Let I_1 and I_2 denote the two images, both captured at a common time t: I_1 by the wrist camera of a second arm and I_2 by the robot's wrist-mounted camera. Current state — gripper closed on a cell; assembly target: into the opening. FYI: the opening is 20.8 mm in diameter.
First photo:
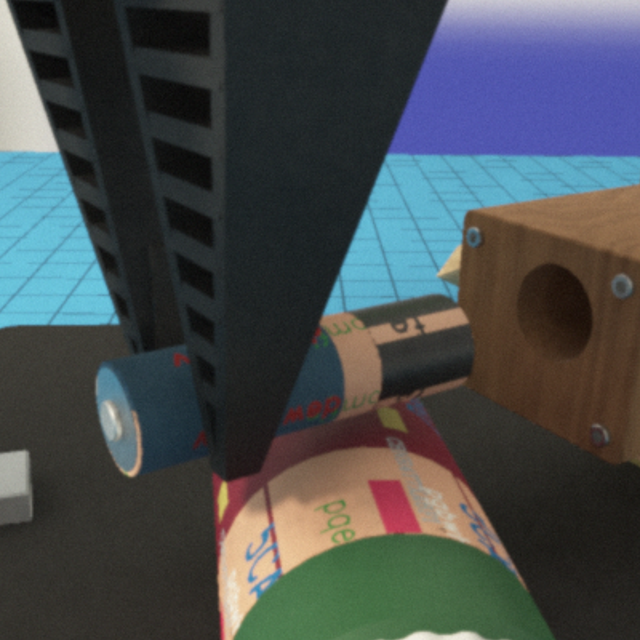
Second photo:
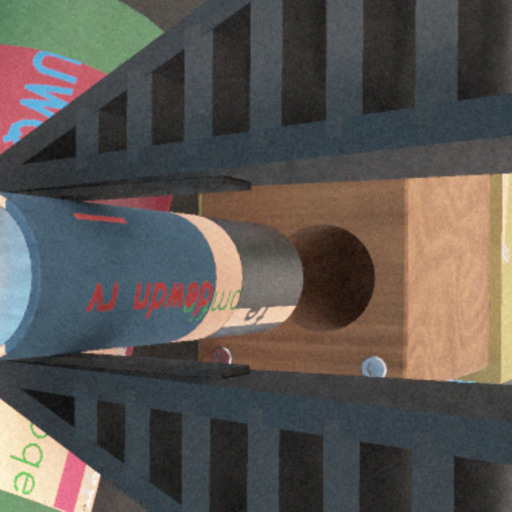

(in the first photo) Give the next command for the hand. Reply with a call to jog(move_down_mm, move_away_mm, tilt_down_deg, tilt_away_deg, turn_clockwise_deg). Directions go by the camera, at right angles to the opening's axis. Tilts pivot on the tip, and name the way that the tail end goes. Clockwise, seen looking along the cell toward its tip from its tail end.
jog(-0.1, 0.0, 0, 0, 0)
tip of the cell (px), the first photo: (443, 340)
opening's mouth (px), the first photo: (553, 313)
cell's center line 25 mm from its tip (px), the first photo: (333, 367)
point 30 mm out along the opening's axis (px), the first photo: (439, 341)
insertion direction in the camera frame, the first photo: [0.84, -0.21, 0.49]
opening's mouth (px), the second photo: (320, 278)
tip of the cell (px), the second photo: (251, 277)
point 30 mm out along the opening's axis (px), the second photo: (249, 277)
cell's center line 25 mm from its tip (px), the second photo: (171, 277)
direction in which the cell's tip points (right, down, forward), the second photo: [0.62, 0.00, 0.78]
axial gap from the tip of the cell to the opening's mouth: 29.2 mm
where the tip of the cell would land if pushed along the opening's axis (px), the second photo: (320, 278)
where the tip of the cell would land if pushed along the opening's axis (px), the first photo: (553, 314)
